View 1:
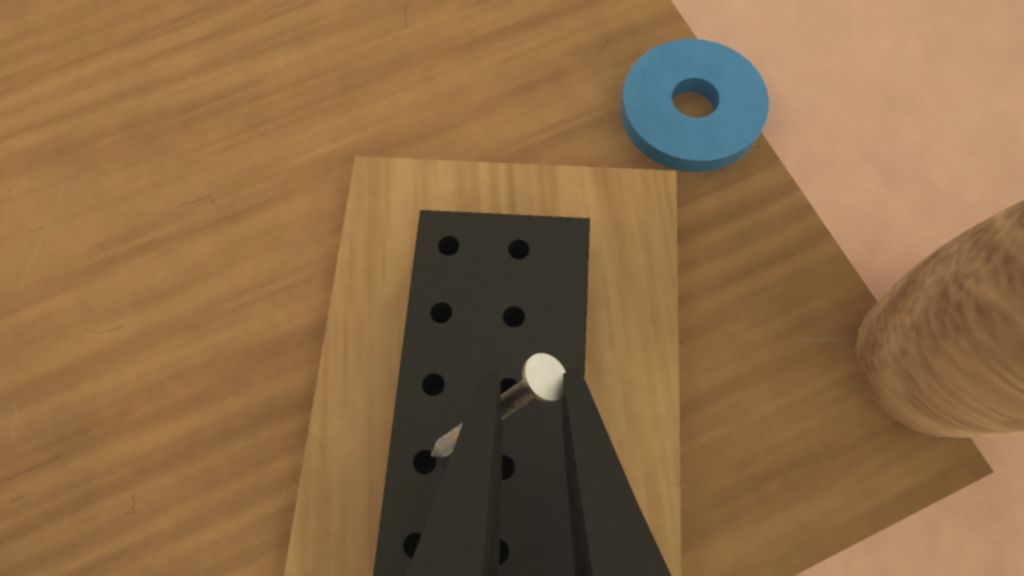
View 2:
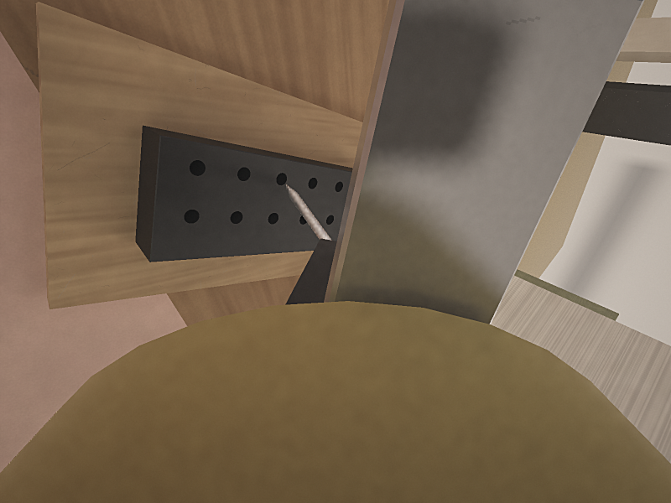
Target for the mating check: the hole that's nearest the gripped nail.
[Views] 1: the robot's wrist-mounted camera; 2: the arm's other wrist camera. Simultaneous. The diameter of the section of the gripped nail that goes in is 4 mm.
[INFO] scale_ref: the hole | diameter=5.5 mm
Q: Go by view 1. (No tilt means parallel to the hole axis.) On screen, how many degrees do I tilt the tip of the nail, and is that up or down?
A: 11°, up

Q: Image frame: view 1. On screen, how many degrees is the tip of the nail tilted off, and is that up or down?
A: 11°, down

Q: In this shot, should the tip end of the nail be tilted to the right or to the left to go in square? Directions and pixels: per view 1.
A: It should be tilted to the right.

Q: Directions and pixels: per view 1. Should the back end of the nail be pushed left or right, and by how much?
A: Left, 32°

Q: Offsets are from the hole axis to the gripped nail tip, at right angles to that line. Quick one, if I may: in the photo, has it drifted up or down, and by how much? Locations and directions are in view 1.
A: Up, 1.3 mm

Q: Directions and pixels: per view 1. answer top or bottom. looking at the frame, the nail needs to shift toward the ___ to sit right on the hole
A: bottom

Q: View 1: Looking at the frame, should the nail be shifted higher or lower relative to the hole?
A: Lower

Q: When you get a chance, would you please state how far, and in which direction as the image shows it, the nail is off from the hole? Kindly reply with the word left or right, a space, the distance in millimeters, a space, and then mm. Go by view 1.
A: right 1.9 mm
